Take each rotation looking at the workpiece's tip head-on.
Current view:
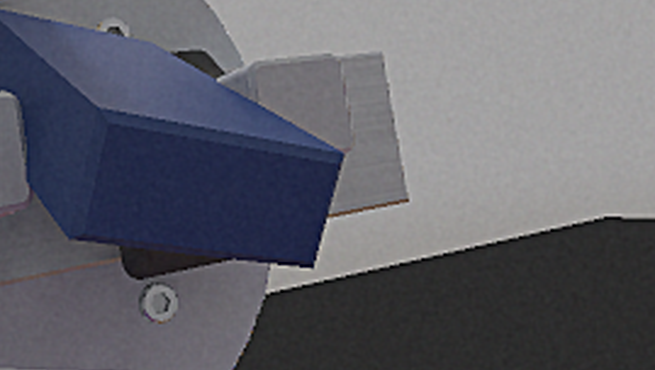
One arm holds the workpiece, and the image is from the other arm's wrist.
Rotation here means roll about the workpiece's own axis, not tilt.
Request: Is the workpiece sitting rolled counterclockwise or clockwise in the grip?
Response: clockwise

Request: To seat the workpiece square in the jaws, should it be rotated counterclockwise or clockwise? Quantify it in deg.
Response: 16° counterclockwise
